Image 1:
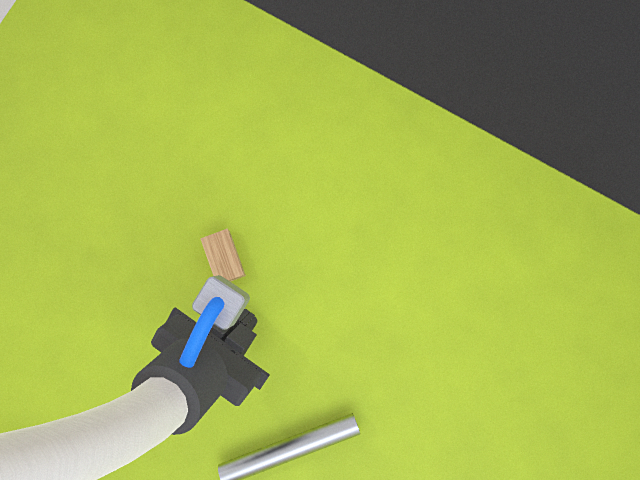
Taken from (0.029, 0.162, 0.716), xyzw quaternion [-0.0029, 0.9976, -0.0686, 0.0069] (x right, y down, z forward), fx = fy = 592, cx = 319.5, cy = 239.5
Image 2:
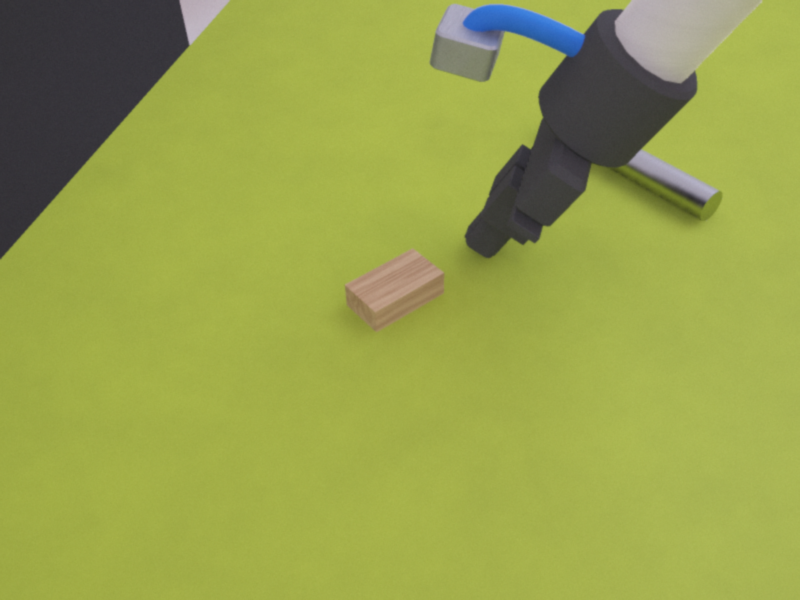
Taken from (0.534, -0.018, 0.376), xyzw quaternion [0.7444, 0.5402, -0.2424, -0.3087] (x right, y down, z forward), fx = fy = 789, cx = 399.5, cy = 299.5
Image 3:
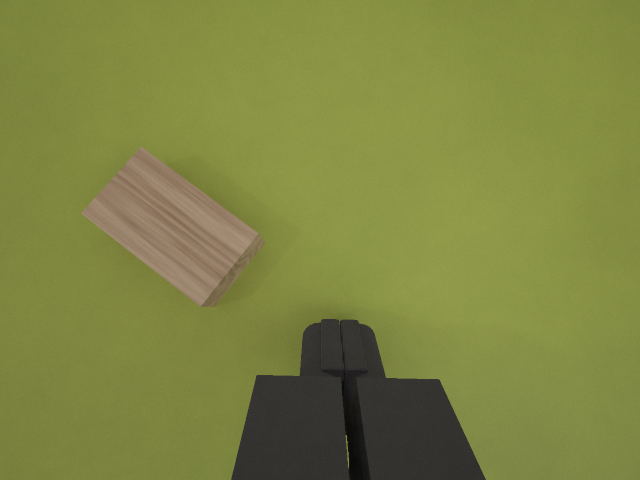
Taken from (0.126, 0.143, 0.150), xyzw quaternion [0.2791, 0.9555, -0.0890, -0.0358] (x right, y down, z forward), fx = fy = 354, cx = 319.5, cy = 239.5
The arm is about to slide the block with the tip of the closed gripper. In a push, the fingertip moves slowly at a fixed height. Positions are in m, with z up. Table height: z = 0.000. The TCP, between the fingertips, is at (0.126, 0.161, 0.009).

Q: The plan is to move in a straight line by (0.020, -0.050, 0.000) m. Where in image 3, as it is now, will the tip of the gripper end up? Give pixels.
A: (228, 266)

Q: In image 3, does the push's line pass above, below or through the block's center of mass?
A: Through it

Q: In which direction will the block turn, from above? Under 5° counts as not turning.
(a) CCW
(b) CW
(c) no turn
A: c
